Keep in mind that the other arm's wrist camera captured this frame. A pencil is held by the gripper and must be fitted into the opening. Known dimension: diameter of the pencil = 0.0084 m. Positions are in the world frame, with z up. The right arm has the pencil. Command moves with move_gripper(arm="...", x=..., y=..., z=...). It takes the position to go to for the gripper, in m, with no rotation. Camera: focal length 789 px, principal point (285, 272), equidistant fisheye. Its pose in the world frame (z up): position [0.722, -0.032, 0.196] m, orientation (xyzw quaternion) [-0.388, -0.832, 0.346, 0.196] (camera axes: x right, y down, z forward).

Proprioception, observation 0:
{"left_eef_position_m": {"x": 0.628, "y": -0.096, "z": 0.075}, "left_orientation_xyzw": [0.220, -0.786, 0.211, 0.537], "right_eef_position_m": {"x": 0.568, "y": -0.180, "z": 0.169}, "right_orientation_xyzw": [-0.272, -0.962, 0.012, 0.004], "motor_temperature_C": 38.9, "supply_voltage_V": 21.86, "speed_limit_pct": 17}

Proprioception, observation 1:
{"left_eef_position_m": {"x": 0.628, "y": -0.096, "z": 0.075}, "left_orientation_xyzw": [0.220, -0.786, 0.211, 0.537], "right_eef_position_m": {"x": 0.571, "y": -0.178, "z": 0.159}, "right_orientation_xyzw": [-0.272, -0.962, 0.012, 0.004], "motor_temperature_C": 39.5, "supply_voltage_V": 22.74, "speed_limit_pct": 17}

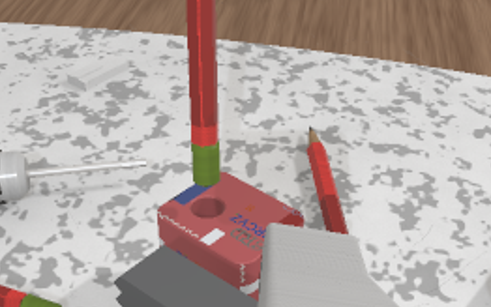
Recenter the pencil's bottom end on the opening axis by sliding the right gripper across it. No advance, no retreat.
move_gripper(arm="right", x=0.570, y=-0.179, z=0.159)
